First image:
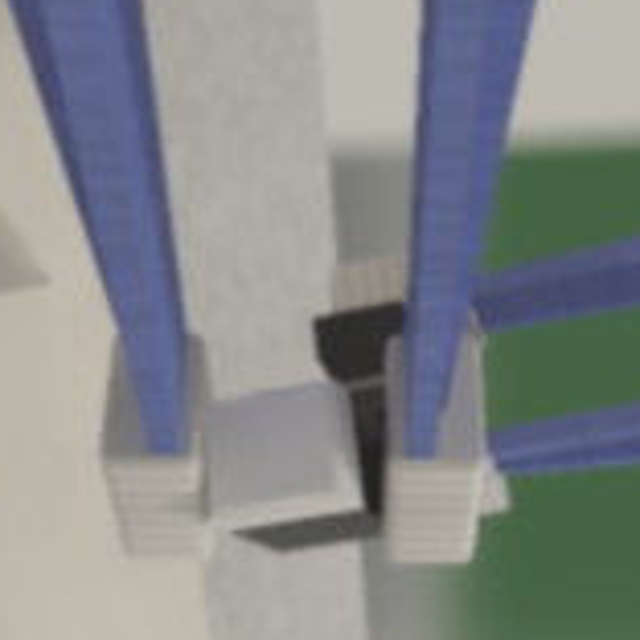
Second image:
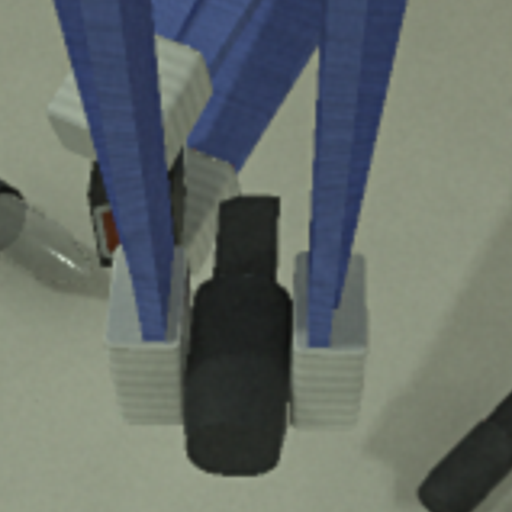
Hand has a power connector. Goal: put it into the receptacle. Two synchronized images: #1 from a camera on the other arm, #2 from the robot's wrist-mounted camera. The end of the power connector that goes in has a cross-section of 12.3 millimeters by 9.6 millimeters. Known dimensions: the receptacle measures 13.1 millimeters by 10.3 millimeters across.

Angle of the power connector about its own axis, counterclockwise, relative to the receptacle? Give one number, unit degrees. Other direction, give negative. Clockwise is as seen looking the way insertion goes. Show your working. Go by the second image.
Across its leading end, its midline runs from (220, 220) to (279, 223)
Matched to the receptacle, that would run from (220, 220) to (279, 223)
So it's rolled about 0°
Answer: 0
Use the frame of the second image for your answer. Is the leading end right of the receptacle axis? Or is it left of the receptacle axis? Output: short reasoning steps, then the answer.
Leading end at (249, 222), receptacle at (135, 233)
Gap along the axis ≈ 1.8 mm
Pushed straight in, it lands at (250, 214)
Its miss has a component of 113.0 px right
Scale that way ≈ 6.1 px/mm
Offset = 113.0 / 6.1 = 18.5 mm
Answer: Right
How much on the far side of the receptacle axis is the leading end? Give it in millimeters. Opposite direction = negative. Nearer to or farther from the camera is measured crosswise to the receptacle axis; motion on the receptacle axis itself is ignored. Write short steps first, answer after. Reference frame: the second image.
The second image: leading end at (249, 222), receptacle at (135, 233)
The first image: leading end at (359, 342), receptacle at (333, 491)
Let g be the gap along the axis, d the offset away from the second image's camera, and s the offset to the right in the second image
s ≈ 18.5 mm
In the second image it looks -4.9 mm out along the axis: 0.73 g + 0.69 d - 0.05 s = -4.9
In the first image it looks -7.5 mm out along the axis: 0.32 g - 0.64 d - 0.7 s = -7.5
Solving: g = 1.8 mm, d = -7.6 mm
Answer: -7.6
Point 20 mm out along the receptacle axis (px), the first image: (371, 515)
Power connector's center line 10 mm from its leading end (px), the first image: (378, 364)
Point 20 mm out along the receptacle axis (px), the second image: (124, 327)
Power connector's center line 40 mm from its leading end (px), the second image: (234, 424)
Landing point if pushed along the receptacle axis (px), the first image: (356, 338)
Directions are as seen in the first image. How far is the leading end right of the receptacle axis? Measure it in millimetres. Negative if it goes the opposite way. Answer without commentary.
3.0
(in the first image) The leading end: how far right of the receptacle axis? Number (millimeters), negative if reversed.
3.0
